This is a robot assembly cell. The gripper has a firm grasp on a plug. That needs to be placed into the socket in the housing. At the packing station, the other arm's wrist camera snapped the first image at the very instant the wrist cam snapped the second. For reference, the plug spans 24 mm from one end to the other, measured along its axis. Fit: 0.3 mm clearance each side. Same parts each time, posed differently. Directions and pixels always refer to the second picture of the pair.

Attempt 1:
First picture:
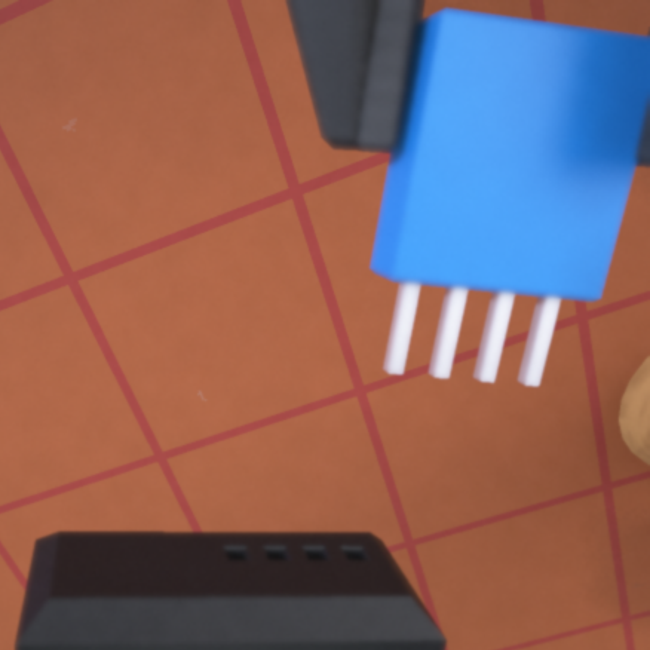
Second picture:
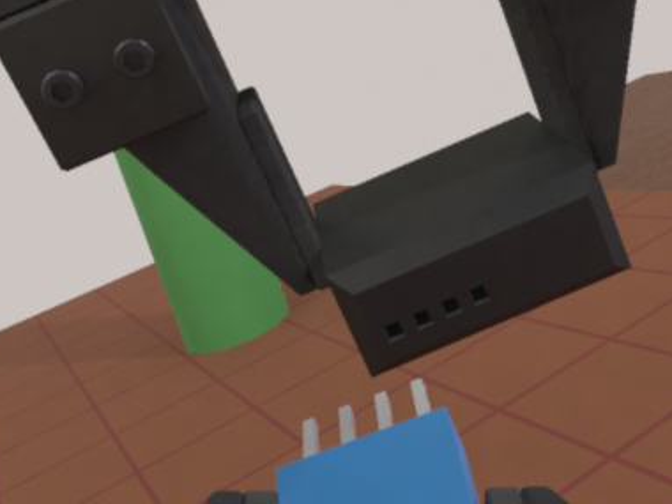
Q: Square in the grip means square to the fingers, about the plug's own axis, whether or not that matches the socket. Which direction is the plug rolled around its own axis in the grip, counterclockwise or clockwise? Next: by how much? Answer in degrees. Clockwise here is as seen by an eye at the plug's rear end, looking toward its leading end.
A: counterclockwise, 25°

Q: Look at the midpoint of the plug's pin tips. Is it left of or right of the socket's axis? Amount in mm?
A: left, 9.8 mm

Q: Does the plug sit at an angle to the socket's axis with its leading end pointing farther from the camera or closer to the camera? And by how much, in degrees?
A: closer, 3°

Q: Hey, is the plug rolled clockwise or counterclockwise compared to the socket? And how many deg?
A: clockwise, 1°

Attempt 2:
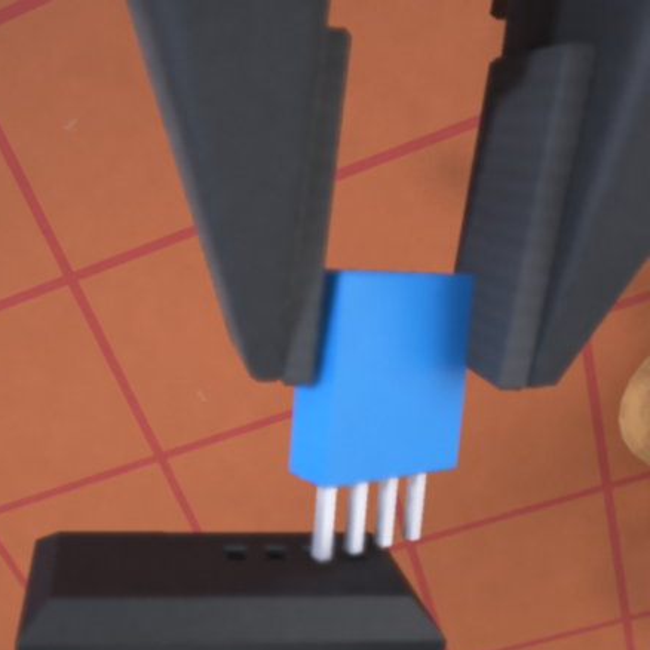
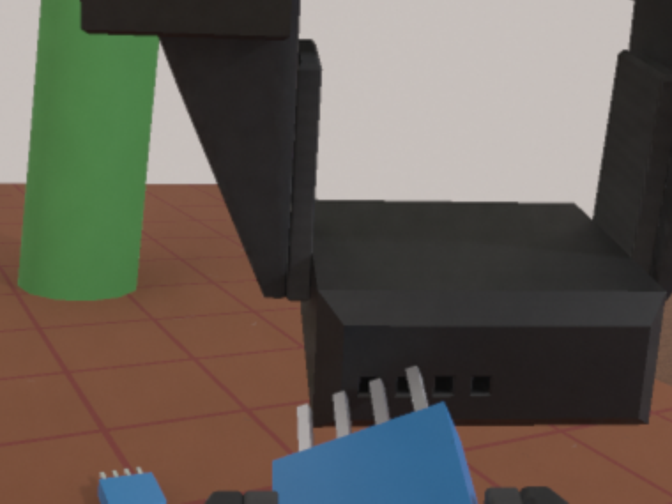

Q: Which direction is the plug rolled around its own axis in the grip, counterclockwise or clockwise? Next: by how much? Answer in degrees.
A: counterclockwise, 24°

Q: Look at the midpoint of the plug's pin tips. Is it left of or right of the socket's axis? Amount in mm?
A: left, 6.0 mm

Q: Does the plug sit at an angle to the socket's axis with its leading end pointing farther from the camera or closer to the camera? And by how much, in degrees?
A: closer, 8°

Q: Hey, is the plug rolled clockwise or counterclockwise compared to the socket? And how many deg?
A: counterclockwise, 24°

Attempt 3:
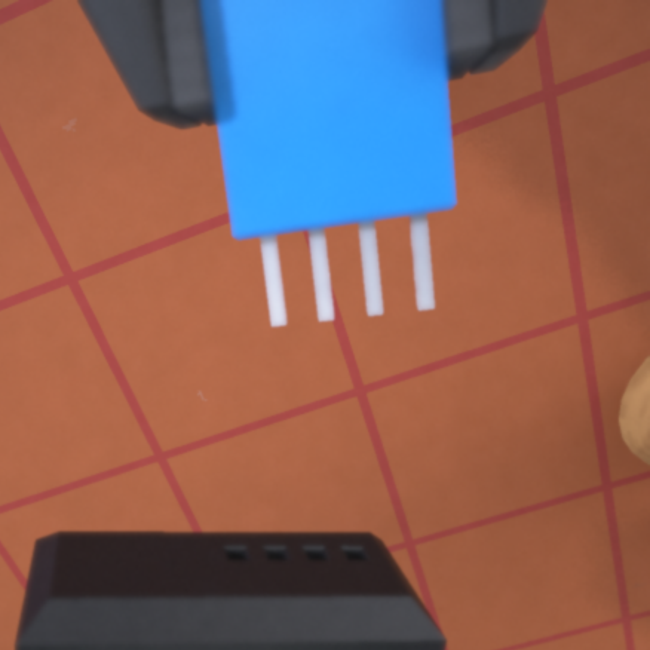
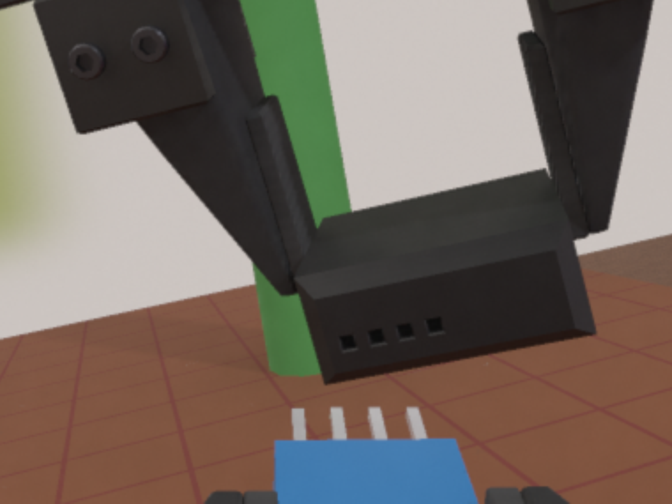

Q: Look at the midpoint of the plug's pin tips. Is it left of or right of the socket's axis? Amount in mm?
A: left, 2.1 mm

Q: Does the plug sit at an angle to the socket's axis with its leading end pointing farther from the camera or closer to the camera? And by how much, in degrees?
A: closer, 2°

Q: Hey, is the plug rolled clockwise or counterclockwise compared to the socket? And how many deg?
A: clockwise, 18°

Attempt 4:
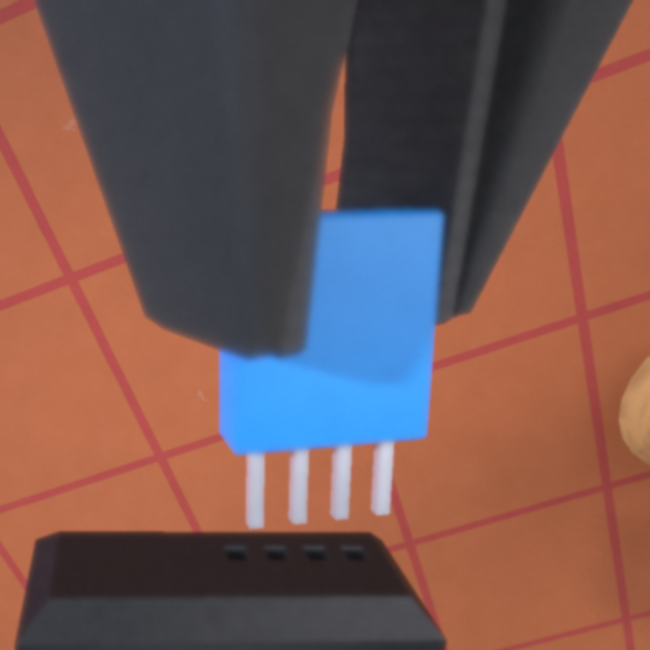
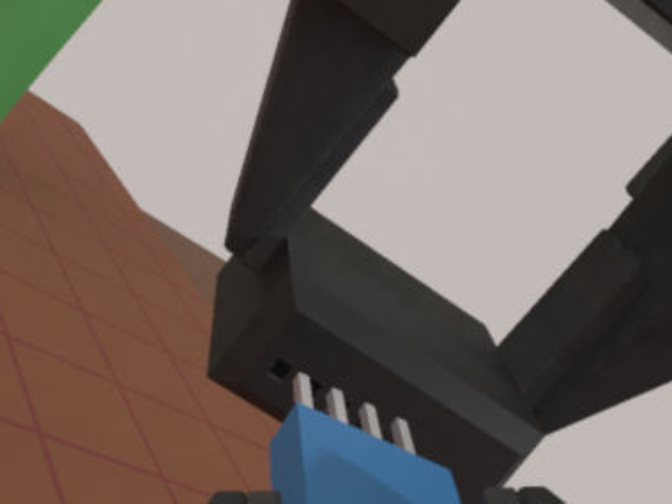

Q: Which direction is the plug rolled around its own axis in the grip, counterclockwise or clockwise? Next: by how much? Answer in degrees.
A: clockwise, 29°

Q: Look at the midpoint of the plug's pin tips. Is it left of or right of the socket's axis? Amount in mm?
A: right, 2.4 mm

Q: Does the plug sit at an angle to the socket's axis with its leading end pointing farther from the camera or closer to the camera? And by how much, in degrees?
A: closer, 5°

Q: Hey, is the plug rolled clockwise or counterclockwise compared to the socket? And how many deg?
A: counterclockwise, 6°
